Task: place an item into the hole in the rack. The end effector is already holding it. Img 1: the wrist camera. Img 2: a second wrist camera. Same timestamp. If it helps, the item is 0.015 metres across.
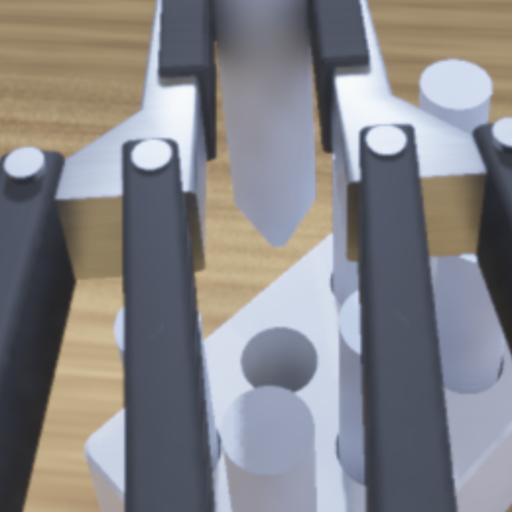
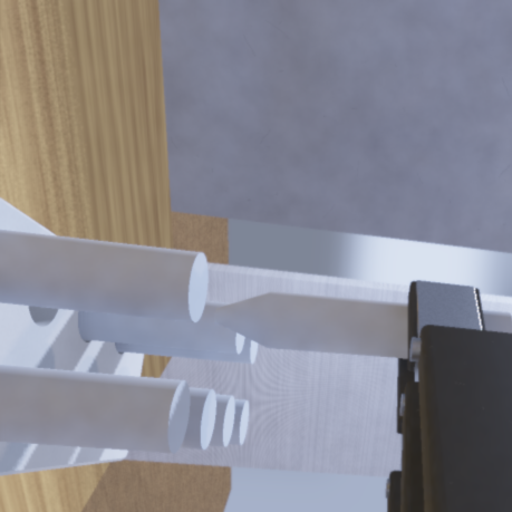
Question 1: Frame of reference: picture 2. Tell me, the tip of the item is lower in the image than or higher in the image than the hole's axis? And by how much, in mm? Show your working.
Tip at (216, 315), hole at (45, 293)
Gap along the axis ≈ 40.6 mm
Pushed straight in, it lands at (46, 298)
Its miss has a component of 4.2 px down in the image
Scale that way ≈ 4.03 px/mm
Offset = 4.2 / 4.03 = 1.0 mm
Final answer: Lower, 1.0 mm
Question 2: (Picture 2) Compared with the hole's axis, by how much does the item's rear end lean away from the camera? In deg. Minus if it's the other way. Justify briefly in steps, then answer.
If it were straight, the item would be seen about 78° from end-on
It's seen about 78° from end-on
Its rear end leans 78 - 78 = 0°
Final answer: 0
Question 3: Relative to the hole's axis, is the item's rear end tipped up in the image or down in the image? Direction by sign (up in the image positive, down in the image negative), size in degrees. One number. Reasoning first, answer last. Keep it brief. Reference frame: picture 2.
Tip at (216, 315)
30 mm back along its center line: (333, 324)
If it were straight, that would be at (333, 327)
The difference has a component of 2.3 px up in the image
At about 3.76 px/mm, that's 2.3 / 3.76 = 0.6 mm
Its rear end leans asin(0.6 / 30) = 1° that way, so its tip points down in the image
Final answer: 1
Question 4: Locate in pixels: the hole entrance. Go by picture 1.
(279, 360)
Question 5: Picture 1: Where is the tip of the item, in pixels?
(278, 239)
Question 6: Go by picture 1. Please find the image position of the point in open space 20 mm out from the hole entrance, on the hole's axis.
(275, 304)
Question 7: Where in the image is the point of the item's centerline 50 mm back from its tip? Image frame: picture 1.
(263, 36)
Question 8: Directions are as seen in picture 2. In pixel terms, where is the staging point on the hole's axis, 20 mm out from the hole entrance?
(131, 302)
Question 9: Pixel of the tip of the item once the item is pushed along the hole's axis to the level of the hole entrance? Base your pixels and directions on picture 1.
(285, 360)
